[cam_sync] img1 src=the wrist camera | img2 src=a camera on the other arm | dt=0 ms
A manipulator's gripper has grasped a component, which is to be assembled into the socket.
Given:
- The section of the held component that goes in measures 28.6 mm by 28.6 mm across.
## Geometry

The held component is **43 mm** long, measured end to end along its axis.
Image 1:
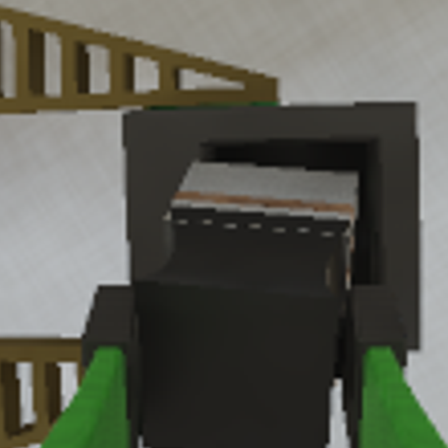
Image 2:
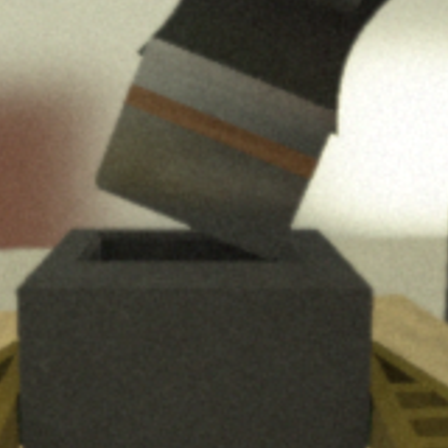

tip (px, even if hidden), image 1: (273, 236)
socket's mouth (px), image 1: (293, 228)
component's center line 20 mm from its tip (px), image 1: (257, 295)
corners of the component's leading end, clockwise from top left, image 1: (198, 161), (354, 174), (345, 307), (199, 294)
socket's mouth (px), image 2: (189, 245)
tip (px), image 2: (193, 205)
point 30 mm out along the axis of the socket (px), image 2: (189, 58)
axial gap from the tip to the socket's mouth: 6.9 mm
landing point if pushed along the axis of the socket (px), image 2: (193, 249)
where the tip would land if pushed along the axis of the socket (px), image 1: (274, 232)
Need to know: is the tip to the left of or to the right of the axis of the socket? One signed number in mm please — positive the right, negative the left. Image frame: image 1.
-3.6
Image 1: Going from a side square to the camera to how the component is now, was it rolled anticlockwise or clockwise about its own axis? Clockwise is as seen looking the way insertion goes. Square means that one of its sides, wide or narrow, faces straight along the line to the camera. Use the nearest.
anticlockwise
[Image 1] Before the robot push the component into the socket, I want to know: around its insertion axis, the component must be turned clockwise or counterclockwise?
Counterclockwise
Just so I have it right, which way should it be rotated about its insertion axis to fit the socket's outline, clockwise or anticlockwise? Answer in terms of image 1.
Anticlockwise
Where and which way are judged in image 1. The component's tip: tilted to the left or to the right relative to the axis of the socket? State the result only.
right
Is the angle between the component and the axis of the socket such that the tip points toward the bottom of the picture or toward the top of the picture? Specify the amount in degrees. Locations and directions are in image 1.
22 deg up
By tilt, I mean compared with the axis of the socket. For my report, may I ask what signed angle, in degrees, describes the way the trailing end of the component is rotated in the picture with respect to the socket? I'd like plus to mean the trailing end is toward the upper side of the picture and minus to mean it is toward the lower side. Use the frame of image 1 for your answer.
-22°
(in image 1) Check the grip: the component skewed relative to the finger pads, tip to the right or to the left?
right
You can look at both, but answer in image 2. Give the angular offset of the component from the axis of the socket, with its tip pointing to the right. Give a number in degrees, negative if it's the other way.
-22
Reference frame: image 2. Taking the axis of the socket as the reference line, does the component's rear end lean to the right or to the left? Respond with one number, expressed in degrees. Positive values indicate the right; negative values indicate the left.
22
